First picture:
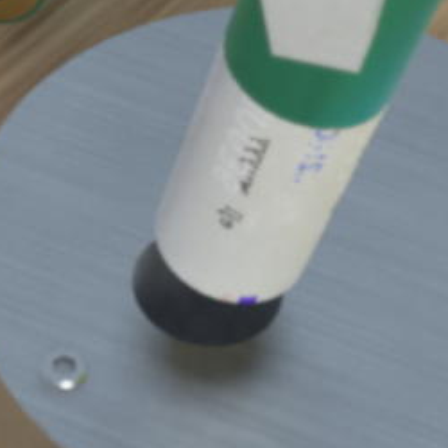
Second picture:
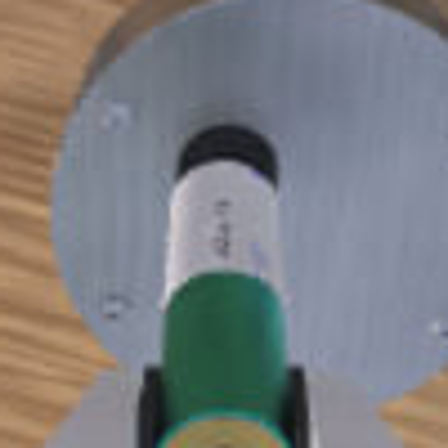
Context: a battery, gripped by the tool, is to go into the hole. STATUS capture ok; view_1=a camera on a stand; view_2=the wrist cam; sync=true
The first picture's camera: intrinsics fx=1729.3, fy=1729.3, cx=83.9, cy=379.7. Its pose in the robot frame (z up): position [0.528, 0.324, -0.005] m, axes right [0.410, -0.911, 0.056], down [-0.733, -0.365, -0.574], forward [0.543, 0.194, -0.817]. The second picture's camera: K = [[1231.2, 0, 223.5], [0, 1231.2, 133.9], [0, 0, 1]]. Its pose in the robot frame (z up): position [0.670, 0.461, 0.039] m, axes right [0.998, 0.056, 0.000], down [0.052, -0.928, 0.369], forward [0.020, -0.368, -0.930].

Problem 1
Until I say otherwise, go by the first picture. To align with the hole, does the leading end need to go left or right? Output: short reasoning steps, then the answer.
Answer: Leading end at [230, 239], hole at [207, 285]
Gap along the axis ≈ 11.9 mm
Pushed straight in, it lands at [219, 293]
Its miss has a component of 13.3 px right
Scale that way ≈ 7.15 px/mm
Offset = 13.3 / 7.15 = 1.9 mm
=> left

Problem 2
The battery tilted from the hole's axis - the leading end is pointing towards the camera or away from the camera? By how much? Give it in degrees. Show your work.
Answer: Leading end at [230, 239]
30 mm back along its center line: [295, 92]
If it were straight, that would be at [261, 79]
The difference has a component of 4.6 px towards the camera
At about 5.92 px/mm, that's 4.6 / 5.92 = 0.8 mm
Its tail end leans asin(0.8 / 30) = 2° that way, so its leading end points away from the camera
=> away, 2 deg

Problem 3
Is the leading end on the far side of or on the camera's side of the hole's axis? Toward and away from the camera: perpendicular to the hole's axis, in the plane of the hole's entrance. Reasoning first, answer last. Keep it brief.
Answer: The first picture: leading end at [230, 239], hole at [207, 285]
The second picture: leading end at [224, 205], hole at [228, 172]
Let g be the gap along the axis, d the offset away from the first picture's camera, and s the offset to the right in the first picture
s ≈ 1.9 mm
In the first picture it looks 6.6 mm out along the axis: 0.63 g + 0.78 d = 6.6
In the second picture it looks -0.8 mm across the axis (right is positive): 0.99 d + 0.17 s = -0.8
Solving: g = 11.9 mm, d = -1.1 mm
=> camera's side

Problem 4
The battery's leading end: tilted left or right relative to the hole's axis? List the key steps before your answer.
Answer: Leading end at [230, 239]
30 mm back along its center line: [295, 92]
If it were straight, that would be at [261, 79]
The difference has a component of 35.9 px right
At about 8.36 px/mm, that's 35.9 / 8.36 = 4.3 mm
Its tail end leans asin(4.3 / 30) = 8° that way, so its leading end points left
=> left
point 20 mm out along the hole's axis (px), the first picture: [225, 190]
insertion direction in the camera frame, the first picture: [-0.06, 0.57, 0.82]
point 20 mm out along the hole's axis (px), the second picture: [228, 214]
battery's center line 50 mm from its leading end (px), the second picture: [224, 375]
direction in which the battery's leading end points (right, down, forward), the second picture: [0.00, -0.50, 0.87]
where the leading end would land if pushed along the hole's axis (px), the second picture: [224, 181]

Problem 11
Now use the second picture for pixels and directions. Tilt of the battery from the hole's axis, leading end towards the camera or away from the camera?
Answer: towards

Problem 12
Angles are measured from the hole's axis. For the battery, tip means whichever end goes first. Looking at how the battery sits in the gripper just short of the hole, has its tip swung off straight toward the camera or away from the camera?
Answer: Its tip has swung 8° toward the camera.
